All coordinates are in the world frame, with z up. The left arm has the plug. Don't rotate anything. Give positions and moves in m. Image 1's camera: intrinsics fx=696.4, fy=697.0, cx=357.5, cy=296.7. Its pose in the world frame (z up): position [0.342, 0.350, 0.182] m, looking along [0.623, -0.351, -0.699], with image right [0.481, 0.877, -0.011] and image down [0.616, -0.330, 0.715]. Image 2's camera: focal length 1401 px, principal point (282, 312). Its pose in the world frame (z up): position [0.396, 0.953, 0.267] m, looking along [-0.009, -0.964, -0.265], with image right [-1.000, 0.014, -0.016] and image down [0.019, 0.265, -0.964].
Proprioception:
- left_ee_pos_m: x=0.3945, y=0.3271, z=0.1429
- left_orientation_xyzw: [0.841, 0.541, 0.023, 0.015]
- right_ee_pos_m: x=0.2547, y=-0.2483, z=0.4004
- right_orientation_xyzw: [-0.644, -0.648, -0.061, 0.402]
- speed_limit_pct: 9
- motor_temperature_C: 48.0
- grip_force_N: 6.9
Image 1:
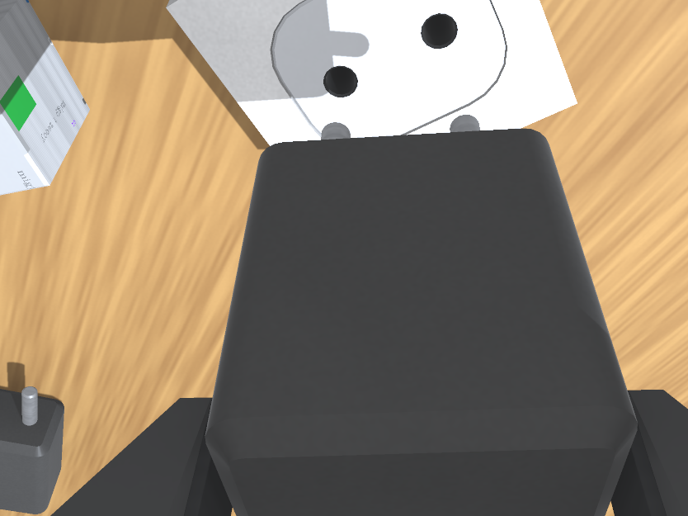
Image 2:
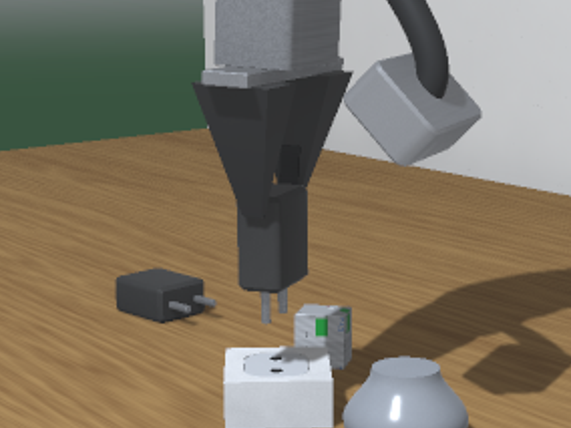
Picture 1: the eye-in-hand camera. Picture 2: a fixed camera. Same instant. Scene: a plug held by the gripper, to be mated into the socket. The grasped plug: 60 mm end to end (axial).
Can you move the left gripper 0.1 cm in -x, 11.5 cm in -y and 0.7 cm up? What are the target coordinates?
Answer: x=0.3935, y=0.2121, z=0.1499

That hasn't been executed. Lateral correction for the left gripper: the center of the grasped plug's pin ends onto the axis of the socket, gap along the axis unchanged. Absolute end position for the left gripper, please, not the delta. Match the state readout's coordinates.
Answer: x=0.3941, y=0.3259, z=0.1429

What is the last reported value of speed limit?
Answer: 9%
